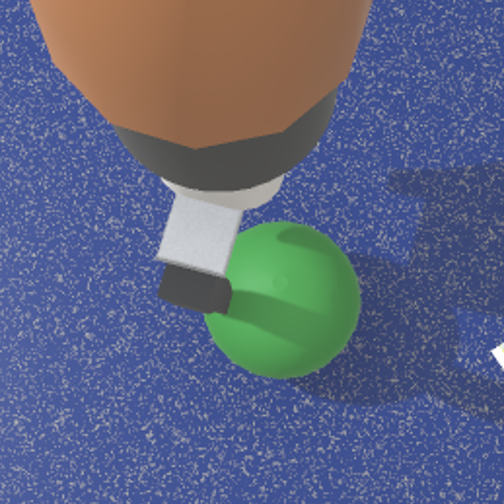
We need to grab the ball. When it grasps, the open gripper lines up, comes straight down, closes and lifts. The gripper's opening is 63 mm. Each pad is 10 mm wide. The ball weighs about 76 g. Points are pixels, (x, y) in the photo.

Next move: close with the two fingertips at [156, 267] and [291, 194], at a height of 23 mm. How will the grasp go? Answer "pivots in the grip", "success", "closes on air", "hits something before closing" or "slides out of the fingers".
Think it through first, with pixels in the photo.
Way in: clear.
Between the pads: nothing. They close 2 mm to the side of it.
Answer: closes on air
